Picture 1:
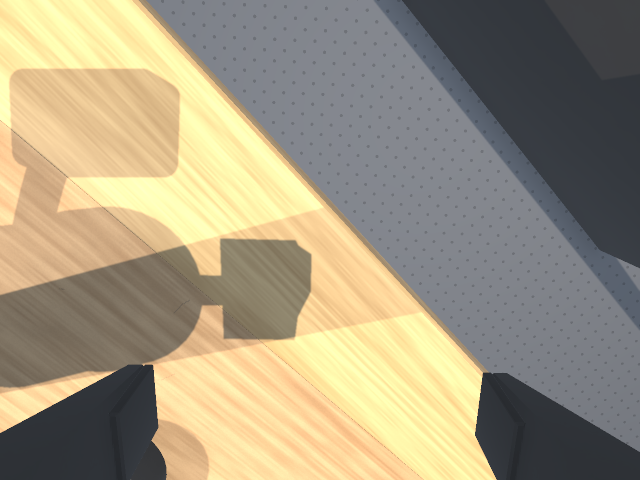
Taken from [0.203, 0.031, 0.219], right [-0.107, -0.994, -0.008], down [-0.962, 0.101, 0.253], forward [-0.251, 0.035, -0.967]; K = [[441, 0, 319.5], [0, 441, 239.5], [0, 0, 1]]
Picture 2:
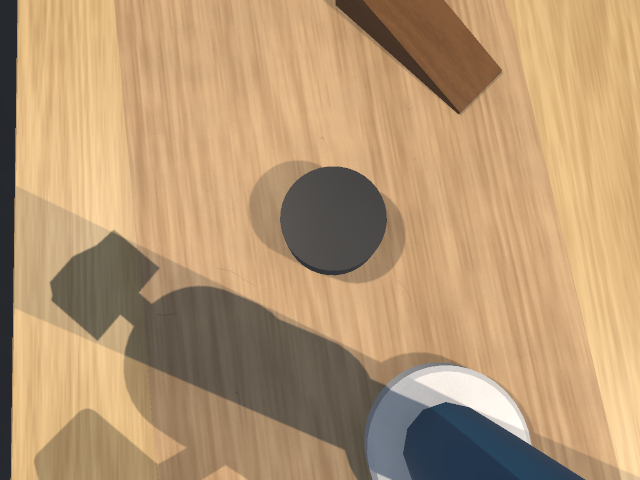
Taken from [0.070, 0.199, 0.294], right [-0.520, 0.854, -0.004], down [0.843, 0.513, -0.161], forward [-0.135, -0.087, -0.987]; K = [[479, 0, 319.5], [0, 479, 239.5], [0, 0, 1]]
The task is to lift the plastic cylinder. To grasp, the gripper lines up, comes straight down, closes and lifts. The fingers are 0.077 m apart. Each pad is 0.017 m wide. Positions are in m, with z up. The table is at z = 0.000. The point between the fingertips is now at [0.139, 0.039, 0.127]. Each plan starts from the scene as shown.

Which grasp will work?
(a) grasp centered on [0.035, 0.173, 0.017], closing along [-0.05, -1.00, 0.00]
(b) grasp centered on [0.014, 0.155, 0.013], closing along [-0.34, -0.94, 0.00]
(a)

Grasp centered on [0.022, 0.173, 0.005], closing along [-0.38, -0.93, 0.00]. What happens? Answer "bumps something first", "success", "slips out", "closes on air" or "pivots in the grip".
success

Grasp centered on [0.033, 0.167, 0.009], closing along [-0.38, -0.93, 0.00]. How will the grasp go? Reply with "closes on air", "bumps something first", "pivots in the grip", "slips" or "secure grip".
secure grip

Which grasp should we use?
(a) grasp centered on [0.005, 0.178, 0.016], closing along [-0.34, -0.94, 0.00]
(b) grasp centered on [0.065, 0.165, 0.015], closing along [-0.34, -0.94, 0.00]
(a)

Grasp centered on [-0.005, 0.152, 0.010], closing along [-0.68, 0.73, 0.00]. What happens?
It slips out as the fingers close.

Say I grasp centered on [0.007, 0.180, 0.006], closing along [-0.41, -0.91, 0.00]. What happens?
It's held firmly, and lifts cleanly.

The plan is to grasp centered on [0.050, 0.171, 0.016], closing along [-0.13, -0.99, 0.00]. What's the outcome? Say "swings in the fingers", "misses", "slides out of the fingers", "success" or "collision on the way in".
slides out of the fingers

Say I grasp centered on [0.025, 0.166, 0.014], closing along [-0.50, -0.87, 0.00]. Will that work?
Yes.
